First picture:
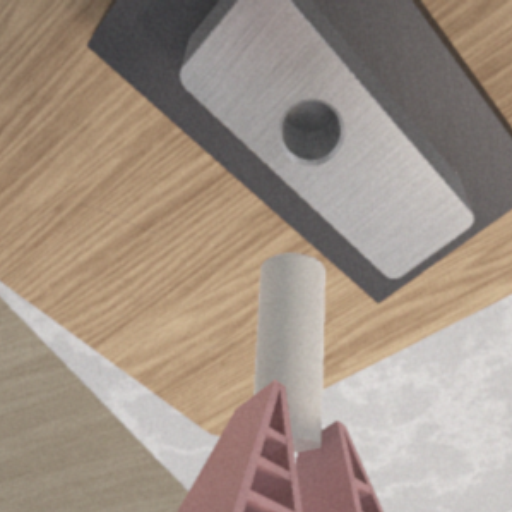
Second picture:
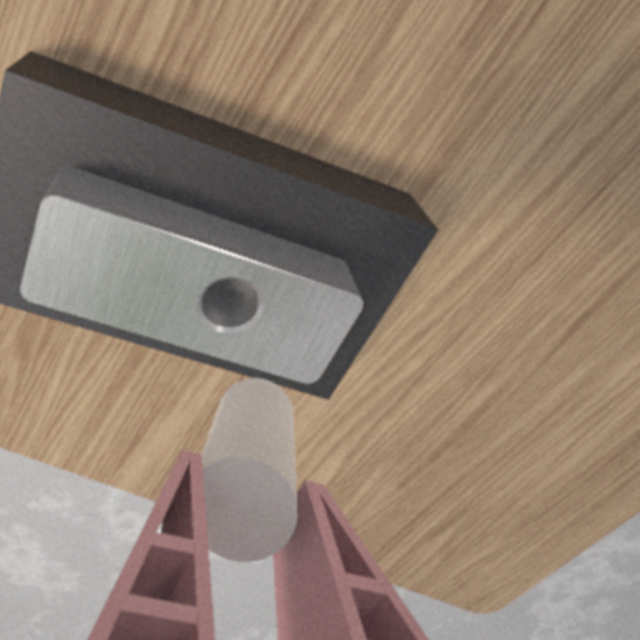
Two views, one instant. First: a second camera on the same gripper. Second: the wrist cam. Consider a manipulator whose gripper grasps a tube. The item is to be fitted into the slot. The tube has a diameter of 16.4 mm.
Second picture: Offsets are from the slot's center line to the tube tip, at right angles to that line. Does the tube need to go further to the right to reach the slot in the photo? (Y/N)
N

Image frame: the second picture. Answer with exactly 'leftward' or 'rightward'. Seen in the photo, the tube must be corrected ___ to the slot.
leftward

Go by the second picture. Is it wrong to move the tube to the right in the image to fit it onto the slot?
Yes

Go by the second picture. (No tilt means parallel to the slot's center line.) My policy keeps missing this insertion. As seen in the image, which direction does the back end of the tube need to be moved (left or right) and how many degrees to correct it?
Right, 5 degrees

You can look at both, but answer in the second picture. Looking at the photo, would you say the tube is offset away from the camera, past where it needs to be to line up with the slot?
No

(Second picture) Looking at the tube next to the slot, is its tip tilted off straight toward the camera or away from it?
Its tip is tilted off away from the camera.

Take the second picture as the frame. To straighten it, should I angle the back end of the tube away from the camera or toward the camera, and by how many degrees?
Away from the camera, 25 degrees
